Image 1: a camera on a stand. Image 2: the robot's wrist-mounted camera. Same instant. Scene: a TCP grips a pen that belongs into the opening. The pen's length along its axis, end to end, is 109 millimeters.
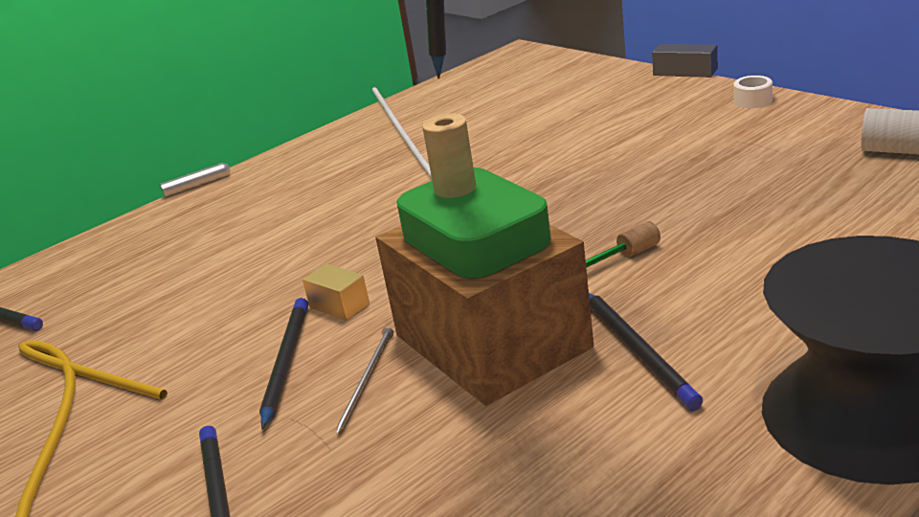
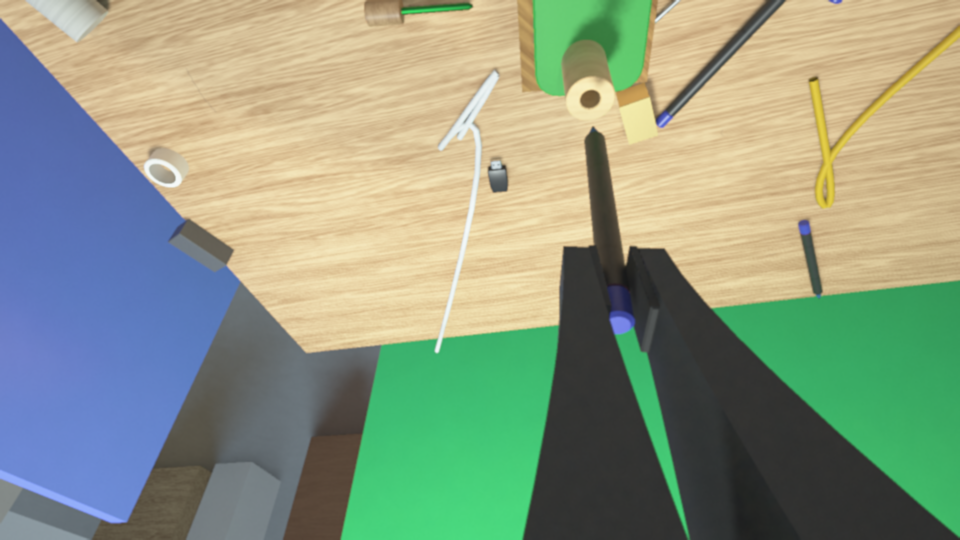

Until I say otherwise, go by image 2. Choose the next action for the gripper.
Swing the pen's back end 8° away from the camera, pivoting on its leading end. Move the pen 1.0 mm right. Then slide it straight in.
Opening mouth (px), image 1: (443, 121)
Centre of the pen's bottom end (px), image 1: (438, 78)
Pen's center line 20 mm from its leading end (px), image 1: (436, 36)
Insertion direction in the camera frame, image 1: [0.15, 0.86, 0.49]
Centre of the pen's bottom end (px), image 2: (592, 126)
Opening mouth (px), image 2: (590, 99)
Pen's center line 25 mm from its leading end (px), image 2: (596, 157)
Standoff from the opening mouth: 20.9 mm
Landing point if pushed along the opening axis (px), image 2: (588, 99)
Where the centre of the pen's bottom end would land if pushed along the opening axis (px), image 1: (445, 121)
